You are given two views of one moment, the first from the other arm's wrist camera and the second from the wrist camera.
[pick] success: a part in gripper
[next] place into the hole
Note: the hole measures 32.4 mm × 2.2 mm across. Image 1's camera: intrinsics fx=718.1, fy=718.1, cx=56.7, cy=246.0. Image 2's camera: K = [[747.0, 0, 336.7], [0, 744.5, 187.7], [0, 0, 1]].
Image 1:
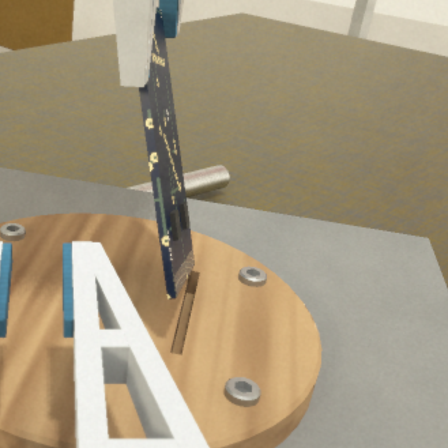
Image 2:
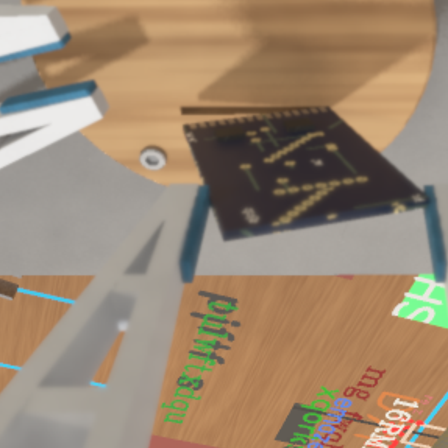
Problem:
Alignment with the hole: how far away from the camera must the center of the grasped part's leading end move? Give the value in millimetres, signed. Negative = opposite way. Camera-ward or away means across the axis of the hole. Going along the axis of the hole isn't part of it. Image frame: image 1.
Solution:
-1.4
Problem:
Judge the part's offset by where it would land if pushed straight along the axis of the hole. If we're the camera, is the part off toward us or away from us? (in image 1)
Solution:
away from us
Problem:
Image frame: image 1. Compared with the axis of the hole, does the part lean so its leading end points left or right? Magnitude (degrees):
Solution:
16° right
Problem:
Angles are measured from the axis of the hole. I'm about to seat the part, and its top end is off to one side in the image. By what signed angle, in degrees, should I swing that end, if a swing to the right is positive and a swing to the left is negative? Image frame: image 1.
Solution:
16°
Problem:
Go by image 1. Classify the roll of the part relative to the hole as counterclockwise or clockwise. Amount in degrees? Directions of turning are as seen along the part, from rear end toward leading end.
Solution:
0°
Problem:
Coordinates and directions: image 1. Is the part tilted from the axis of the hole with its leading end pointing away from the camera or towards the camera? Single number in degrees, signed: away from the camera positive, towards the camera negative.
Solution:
-18
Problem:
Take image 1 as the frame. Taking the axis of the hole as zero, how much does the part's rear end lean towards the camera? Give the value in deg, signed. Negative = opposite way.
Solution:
-18
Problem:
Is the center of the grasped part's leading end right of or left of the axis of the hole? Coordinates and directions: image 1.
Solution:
Left
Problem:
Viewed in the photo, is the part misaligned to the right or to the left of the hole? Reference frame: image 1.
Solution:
Left
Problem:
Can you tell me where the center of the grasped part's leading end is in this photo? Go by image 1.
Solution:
[182, 280]
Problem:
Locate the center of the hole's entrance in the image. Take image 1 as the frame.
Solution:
[186, 308]
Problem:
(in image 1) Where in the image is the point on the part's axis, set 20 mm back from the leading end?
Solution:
[169, 184]
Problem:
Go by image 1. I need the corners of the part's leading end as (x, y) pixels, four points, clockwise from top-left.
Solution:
[187, 265], [195, 265], [176, 299], [167, 299]
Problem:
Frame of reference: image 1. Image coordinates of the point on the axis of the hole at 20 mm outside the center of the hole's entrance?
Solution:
[201, 222]
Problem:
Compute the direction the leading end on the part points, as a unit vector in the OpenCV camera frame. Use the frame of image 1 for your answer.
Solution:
[0.15, 0.98, 0.13]
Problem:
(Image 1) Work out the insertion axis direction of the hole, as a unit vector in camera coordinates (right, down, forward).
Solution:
[-0.06, 0.88, 0.48]
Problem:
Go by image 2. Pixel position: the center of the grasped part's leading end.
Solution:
[257, 118]
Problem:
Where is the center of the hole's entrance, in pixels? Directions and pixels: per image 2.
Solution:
[253, 110]
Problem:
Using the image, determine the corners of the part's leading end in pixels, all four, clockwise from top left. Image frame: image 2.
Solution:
[182, 124], [328, 105], [328, 112], [183, 131]
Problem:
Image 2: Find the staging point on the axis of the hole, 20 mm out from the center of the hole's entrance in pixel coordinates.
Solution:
[245, 165]
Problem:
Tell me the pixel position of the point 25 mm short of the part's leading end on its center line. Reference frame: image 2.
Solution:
[283, 154]
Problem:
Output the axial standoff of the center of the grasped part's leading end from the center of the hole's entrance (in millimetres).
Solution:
5.7
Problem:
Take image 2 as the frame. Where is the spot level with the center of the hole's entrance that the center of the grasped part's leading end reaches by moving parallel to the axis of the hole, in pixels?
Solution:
[259, 103]
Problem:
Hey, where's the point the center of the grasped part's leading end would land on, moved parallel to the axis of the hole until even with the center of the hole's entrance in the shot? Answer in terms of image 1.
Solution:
[178, 303]
